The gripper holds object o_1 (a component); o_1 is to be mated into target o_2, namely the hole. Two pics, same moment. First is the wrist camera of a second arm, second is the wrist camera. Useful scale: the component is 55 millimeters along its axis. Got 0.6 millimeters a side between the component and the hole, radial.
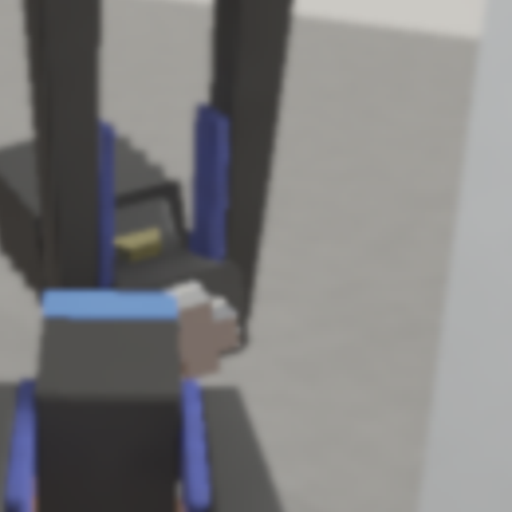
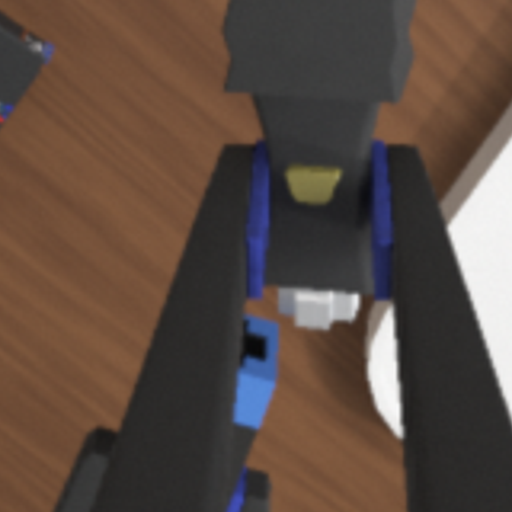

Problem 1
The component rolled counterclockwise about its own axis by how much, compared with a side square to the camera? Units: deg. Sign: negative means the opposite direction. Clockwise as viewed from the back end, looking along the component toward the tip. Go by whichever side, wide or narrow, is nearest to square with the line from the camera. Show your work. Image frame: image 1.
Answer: Across its tip, its midline runs from [163, 351] to [237, 331]
Square to the camera, that would run from [171, 368] to [229, 313]
So it's rolled about 32° counterclockwise
Answer: 32
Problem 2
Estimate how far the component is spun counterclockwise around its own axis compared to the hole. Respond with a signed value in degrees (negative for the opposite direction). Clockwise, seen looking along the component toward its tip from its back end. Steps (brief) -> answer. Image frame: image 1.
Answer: Across its tip, its midline runs from [163, 351] to [237, 331]
Matched to the hole, that would run from [162, 345] to [237, 337]
So it's rolled about 10° clockwise
Answer: -10
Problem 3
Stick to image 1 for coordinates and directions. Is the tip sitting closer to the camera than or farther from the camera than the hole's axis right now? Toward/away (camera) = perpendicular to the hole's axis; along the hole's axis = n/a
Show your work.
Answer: Image 1: tip at [200, 341], hole at [109, 352]
Image 2: tip at [318, 309], hole at [224, 337]
Let g be the gap along the axis, d the offset away from image 1's camera, and s the offset to the right in image 1
s ≈ 8.9 mm
In image 1 it looks 1.3 mm out along the axis: 0.38 g - 0.92 d + 0.06 s = 1.3
In image 2 it looks 6.2 mm out along the axis: 0.86 g + 0.52 d + 0.02 s = 6.2
Solving: g = 6.0 mm, d = 1.6 mm
Answer: farther
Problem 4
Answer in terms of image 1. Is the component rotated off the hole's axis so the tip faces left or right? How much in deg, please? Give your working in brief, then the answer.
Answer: Tip at [200, 341]
20 mm back along its center line: [136, 274]
If it were straight, that would be at [193, 271]
The difference has a component of 56.3 px left
At about 9.24 px/mm, that's 56.3 / 9.24 = 6.1 mm
Its back end leans asin(6.1 / 20) = 18° that way, so its tip points right
Answer: 18 degrees right
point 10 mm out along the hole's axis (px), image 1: [109, 314]
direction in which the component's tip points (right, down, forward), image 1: [0.25, 0.42, -0.87]
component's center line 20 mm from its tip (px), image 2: [320, 141]
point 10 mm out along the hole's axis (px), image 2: [250, 261]
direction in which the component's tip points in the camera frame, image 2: [0.02, 0.88, 0.47]
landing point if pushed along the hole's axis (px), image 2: [301, 353]
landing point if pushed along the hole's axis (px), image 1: [202, 364]
